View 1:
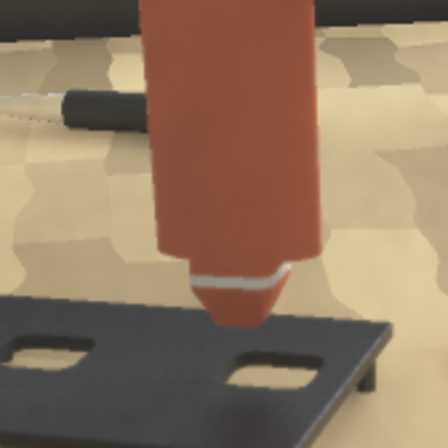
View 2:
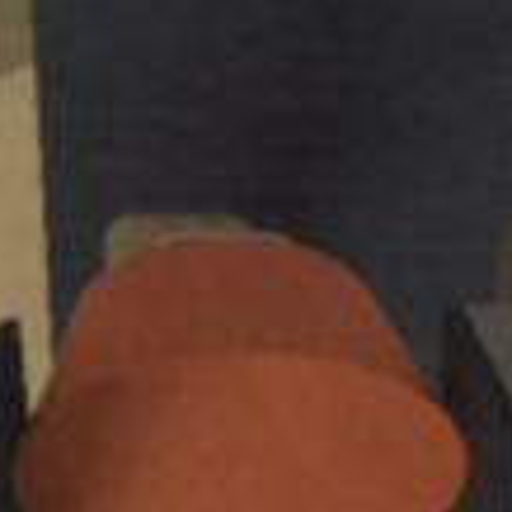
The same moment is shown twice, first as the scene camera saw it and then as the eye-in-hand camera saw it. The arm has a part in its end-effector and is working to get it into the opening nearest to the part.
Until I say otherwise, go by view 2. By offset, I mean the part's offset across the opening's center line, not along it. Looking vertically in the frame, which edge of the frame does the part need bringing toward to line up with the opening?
The bottom edge
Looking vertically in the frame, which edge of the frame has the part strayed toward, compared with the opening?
The top edge
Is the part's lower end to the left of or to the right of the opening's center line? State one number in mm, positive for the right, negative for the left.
5.8
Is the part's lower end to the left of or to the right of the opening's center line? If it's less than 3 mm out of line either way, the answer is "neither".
right
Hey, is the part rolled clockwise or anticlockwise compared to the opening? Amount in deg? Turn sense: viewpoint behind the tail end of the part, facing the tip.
1.1° anticlockwise
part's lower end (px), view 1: (243, 319)
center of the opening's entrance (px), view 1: (271, 369)
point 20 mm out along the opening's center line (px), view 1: (267, 282)
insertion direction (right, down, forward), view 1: [0.03, 0.88, 0.48]
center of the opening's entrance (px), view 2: (182, 292)
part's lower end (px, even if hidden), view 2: (224, 296)
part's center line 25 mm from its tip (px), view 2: (228, 331)
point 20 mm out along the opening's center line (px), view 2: (180, 316)
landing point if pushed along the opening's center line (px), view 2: (223, 284)
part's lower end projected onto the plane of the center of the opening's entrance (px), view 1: (245, 369)
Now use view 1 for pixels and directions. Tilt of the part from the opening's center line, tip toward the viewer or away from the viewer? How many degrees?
0.7° toward
